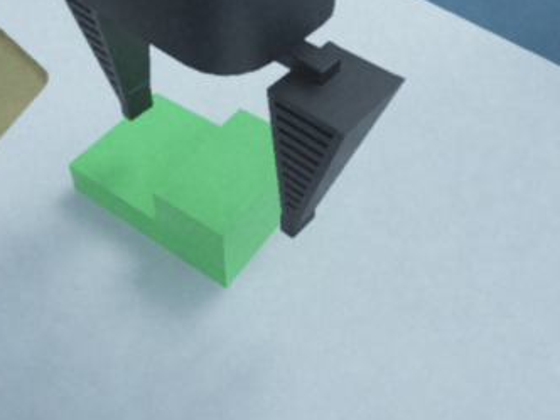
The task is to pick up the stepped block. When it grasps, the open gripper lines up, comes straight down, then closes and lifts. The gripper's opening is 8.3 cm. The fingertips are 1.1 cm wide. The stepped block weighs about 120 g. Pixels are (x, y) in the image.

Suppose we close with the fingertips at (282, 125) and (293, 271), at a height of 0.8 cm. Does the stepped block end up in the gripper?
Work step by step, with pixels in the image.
Way in: clear.
The fingers overlap it by 2.8 cm from their tips.
They meet a corner or a slope.
That's too steep for friction to hold.
Answer: No.
